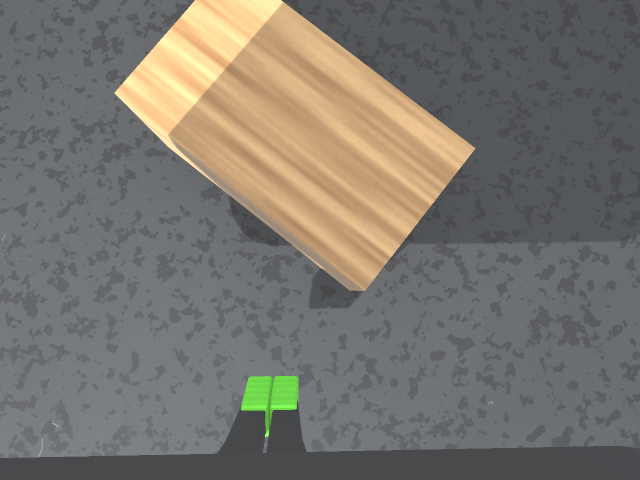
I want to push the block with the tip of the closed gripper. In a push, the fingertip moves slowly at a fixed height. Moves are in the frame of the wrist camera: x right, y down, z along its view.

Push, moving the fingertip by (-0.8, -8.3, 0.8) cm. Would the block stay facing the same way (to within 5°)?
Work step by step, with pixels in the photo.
The push goes from (273, 389) to (248, 77).
In the photo, it goes mostly up.
The center of mass is at (297, 148).
The push's line passes left of the center of mass.
Pushing up, left of the center of mass, turns it clockwise.
Answer: No.
